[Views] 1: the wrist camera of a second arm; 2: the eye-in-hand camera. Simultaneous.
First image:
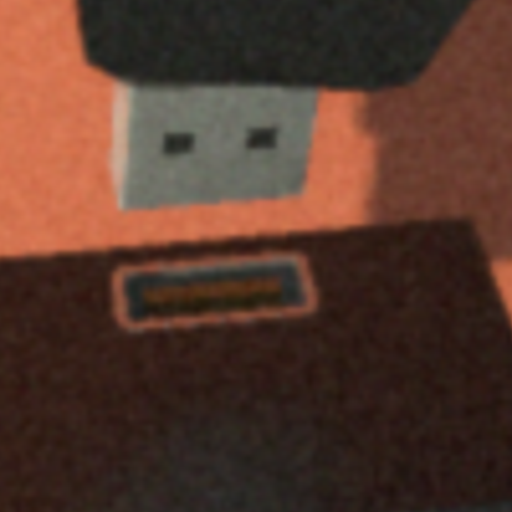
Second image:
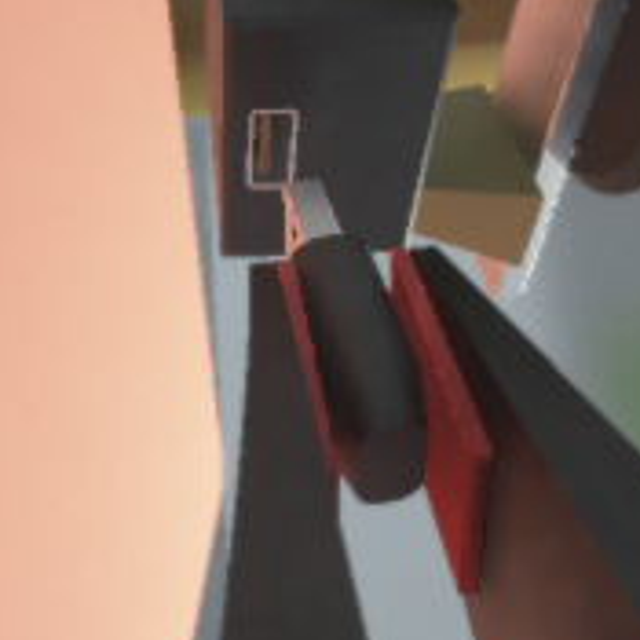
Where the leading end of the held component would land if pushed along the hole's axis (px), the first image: (208, 317)
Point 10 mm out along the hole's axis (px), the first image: (212, 177)
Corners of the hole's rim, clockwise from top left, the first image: (121, 273), (296, 258), (308, 306), (127, 323)
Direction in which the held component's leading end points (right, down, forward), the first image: [-0.07, 0.79, 0.61]
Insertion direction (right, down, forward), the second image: [-0.06, -0.67, 0.74]
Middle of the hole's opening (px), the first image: (213, 290)
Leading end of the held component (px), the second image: (302, 216)

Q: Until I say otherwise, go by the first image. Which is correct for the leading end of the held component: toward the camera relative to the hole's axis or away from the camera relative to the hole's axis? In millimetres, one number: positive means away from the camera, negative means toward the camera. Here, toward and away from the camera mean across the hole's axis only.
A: -3

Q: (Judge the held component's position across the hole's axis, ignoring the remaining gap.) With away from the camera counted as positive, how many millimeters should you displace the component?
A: 3 mm
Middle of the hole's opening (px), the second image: (271, 149)

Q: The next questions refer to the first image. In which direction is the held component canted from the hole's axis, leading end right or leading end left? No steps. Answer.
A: Left

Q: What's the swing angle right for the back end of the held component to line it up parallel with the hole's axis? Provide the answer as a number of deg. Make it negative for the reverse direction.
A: -5
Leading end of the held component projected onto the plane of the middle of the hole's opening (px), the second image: (291, 153)
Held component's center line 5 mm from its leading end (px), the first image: (212, 124)
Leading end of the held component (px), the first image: (206, 182)

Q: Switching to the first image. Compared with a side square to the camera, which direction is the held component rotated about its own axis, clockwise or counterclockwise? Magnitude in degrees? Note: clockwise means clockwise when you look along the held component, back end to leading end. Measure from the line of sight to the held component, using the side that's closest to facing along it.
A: Counterclockwise, 15 deg

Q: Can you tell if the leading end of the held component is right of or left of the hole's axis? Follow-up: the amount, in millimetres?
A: 0 mm
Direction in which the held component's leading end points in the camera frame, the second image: [-0.16, -0.61, 0.78]

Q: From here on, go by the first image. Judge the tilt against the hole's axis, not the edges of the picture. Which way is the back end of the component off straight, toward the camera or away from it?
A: Toward the camera, by 5°.

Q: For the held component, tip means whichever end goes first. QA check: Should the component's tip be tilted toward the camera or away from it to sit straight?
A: The tip should be tilted 5° toward the camera.
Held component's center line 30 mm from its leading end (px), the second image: (374, 419)

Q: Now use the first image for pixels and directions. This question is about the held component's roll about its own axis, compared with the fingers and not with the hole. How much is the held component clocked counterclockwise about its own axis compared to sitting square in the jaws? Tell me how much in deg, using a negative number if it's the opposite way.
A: 0

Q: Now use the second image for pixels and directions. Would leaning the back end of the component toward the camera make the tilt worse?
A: Yes

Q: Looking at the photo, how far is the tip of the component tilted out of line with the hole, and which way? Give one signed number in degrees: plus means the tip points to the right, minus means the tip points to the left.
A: -7°

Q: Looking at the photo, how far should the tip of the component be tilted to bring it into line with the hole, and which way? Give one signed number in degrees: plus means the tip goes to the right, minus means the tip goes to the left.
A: 7°
